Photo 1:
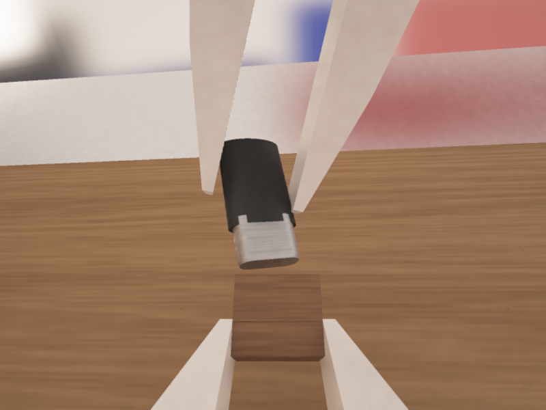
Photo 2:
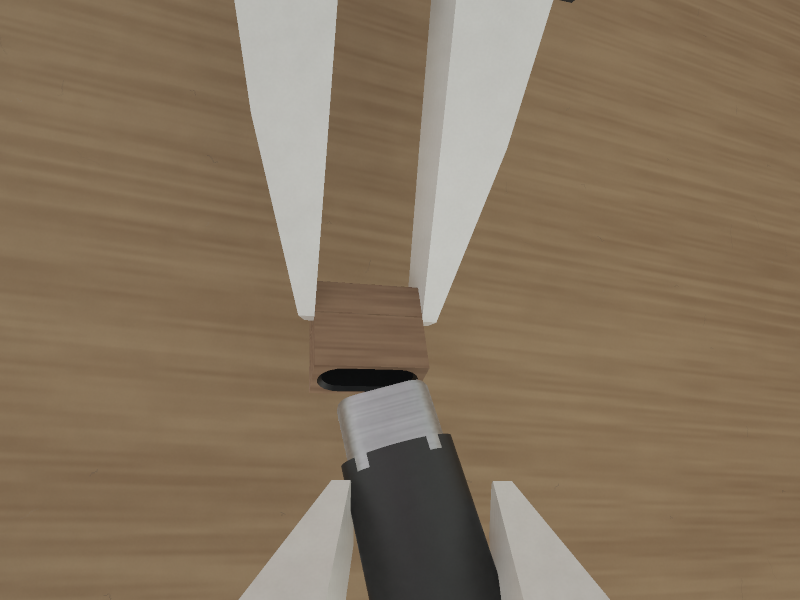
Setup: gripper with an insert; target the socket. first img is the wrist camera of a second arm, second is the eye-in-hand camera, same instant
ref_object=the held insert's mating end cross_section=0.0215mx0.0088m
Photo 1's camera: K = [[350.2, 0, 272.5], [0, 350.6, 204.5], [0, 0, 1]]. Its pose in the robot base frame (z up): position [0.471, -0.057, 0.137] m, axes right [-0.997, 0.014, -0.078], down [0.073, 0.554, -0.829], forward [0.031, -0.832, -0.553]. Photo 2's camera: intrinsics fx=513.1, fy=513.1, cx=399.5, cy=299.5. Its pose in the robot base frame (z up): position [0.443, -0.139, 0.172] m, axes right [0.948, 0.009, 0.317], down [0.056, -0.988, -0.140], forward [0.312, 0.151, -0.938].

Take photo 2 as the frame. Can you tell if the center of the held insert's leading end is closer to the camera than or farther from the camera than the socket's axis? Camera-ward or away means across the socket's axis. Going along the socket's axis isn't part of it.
closer
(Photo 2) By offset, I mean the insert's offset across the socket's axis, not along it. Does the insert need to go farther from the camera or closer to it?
Farther from the camera, by 1.9 mm.
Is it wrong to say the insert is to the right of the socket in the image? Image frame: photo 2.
No
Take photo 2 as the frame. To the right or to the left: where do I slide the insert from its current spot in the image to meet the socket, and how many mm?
To the left, 2.9 mm
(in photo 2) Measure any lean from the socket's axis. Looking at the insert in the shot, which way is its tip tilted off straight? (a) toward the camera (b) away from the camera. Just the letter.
a
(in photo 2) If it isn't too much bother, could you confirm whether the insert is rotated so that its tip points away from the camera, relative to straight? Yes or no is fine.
No
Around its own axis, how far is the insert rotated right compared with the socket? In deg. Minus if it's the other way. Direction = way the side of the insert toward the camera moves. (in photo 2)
-15
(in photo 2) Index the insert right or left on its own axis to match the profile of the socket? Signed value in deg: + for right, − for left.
+15
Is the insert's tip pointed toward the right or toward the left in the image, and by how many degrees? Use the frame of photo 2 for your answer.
Toward the left, 10°
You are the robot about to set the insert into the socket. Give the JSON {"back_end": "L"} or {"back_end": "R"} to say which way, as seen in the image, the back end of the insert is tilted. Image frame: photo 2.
{"back_end": "R"}
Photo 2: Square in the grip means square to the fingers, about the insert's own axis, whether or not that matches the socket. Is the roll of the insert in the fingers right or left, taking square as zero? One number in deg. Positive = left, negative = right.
0
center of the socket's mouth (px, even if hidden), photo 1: x=277, y=280
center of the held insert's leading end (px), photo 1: x=269, y=263
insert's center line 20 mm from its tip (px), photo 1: x=259, y=210
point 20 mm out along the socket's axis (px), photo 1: x=276, y=225
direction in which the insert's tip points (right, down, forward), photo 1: [0.18, 0.86, -0.47]
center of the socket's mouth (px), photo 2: x=368, y=380
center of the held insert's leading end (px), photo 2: x=381, y=395
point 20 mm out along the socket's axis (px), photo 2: x=373, y=464
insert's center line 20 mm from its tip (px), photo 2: x=405, y=481
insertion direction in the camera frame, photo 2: [-0.09, -0.81, 0.58]
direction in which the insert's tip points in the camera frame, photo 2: [-0.27, -0.80, 0.53]
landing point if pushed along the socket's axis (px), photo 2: x=380, y=376
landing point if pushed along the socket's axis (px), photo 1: x=269, y=278
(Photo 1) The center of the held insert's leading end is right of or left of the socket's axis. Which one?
left
